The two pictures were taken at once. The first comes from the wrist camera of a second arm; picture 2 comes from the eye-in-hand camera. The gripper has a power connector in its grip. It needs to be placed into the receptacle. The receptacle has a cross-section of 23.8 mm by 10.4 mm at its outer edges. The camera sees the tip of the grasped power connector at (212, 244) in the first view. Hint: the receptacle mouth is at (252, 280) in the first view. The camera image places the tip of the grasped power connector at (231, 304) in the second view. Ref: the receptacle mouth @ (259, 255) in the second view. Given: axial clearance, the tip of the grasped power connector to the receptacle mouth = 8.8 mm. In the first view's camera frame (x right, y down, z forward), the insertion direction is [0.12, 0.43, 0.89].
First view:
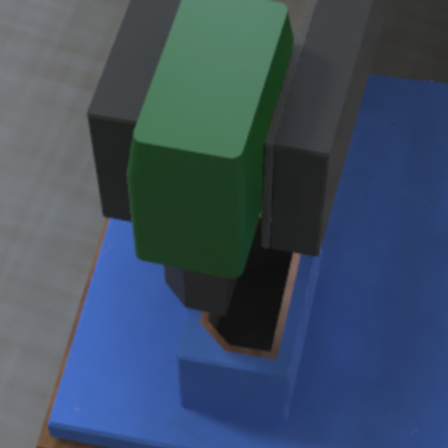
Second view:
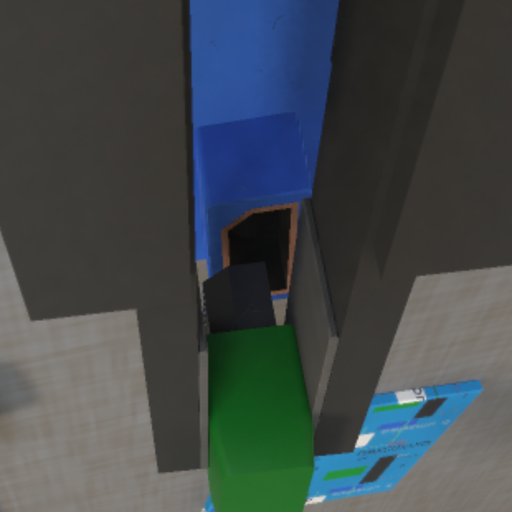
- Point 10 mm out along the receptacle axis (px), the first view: (253, 242)
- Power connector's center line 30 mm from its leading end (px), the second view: (258, 465)
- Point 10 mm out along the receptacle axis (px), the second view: (267, 304)
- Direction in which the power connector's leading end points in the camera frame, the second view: [-0.09, -0.91, 0.40]
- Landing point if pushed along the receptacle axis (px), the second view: (225, 262)
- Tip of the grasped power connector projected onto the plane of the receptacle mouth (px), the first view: (213, 277)

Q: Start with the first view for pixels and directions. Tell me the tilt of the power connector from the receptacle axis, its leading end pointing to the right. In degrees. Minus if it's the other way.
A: -1

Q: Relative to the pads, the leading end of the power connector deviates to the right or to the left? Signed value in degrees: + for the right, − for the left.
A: -1

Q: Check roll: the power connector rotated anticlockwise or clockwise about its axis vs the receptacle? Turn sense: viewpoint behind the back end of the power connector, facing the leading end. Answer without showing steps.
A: Clockwise

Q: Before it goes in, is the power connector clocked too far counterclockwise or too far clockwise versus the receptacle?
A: clockwise

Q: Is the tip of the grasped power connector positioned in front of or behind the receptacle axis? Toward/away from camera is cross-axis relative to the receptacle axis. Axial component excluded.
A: Behind

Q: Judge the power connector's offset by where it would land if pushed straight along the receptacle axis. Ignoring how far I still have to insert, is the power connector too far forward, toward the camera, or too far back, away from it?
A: It's too far back.
